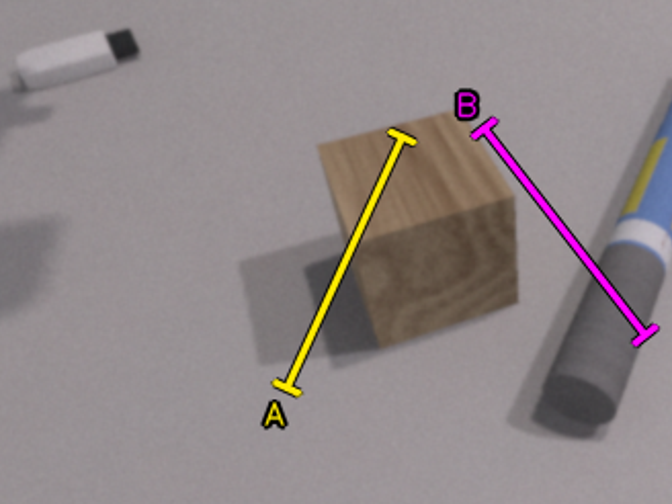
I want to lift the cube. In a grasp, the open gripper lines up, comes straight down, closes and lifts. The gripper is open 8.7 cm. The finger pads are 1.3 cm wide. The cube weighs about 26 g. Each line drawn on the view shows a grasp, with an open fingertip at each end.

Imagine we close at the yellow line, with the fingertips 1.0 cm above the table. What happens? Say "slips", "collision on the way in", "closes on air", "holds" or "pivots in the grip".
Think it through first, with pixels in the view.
Open fingertips: (287, 387) and (402, 137)
Way in: clear.
The fingers overlap it by 2.5 cm from their tips.
They meet a corner or a slope.
That's too steep for friction to hold.
Answer: slips
